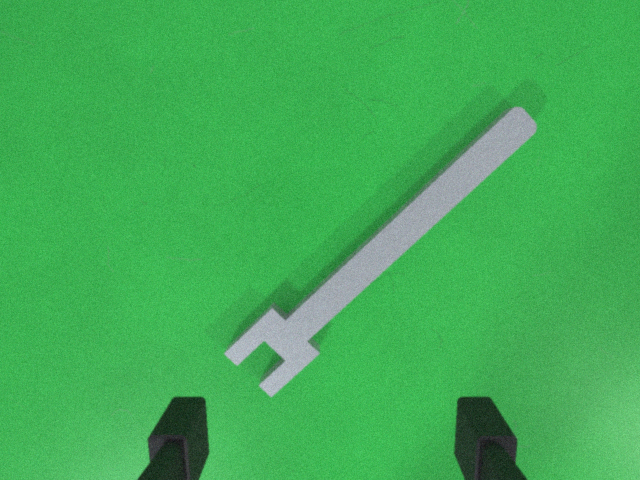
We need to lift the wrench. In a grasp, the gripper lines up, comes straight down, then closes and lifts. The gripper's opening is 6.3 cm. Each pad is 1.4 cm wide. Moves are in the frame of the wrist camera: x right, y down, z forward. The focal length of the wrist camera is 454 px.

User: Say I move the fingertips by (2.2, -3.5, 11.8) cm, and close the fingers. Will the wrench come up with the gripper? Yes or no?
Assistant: Yes
